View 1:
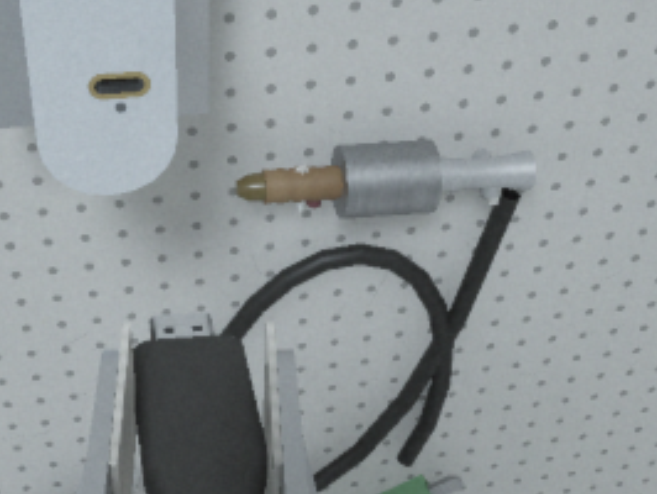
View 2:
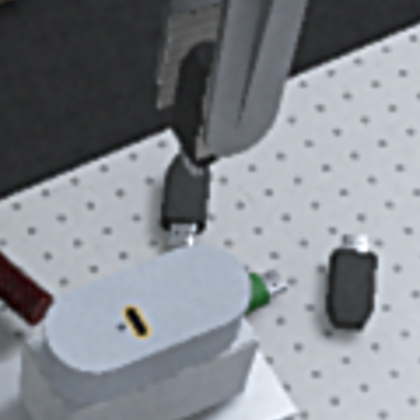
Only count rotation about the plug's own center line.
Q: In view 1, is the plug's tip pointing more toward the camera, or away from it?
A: away

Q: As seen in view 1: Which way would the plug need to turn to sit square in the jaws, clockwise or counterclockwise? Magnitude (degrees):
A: 2° counterclockwise
